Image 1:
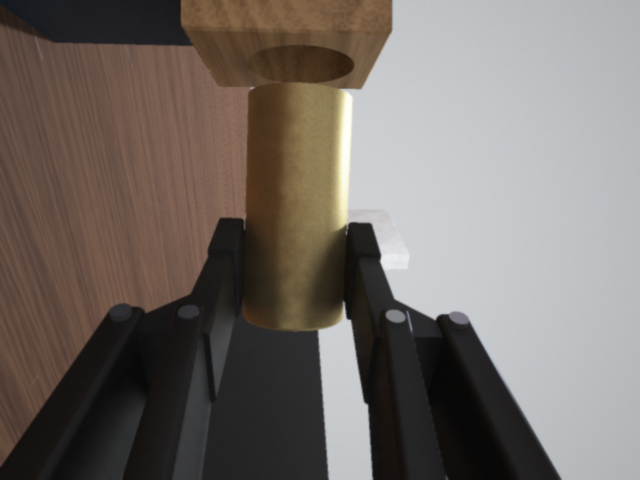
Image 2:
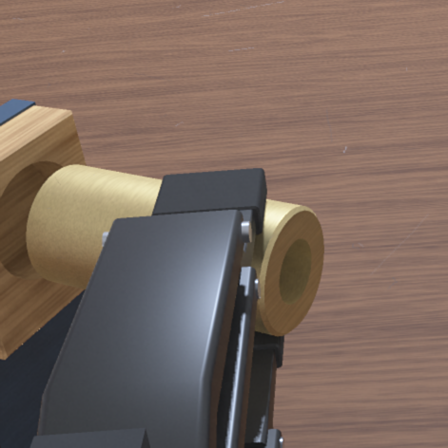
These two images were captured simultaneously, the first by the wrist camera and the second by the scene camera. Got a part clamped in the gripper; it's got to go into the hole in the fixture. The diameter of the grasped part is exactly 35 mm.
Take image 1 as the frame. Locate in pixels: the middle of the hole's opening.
(300, 66)

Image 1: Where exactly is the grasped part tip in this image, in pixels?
(300, 98)

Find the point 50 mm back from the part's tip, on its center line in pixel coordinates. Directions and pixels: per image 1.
(295, 245)

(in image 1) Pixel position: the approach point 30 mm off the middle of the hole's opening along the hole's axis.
(300, 157)

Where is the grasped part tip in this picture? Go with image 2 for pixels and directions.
(69, 223)

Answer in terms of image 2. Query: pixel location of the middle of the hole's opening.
(39, 220)

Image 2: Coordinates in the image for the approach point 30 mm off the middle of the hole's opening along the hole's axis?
(120, 235)

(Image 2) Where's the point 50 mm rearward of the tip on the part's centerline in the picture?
(213, 254)

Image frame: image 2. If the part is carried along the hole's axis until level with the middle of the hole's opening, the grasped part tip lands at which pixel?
(43, 218)

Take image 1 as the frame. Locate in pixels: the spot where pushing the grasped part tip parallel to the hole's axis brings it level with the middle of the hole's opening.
(300, 68)

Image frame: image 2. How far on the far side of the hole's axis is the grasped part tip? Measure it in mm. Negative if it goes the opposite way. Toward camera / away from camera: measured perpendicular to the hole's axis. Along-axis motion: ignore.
1.2

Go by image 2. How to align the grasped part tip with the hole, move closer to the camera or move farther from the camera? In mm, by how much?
closer, 1.2 mm

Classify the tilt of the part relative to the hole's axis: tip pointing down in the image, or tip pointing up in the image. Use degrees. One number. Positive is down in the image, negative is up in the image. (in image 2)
-1

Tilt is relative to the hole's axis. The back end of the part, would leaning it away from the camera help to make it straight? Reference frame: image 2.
No

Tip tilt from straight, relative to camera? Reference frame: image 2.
2° toward the camera.

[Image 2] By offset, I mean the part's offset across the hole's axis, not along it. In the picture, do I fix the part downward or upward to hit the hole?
Fix it downward in the picture.

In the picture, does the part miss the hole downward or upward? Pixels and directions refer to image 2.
It misses upward in the picture.

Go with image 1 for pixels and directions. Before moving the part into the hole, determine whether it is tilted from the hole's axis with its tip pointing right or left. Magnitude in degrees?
right, 2°

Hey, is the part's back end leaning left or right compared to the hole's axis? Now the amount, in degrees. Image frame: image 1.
left, 2°
